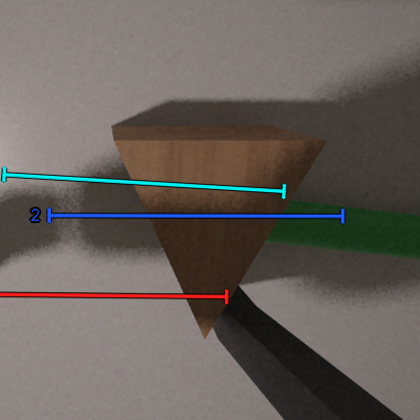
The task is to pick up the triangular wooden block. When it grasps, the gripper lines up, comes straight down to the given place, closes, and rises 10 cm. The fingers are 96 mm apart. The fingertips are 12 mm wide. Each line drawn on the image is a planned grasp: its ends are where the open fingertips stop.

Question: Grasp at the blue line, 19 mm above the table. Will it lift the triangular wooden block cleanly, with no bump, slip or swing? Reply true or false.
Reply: true
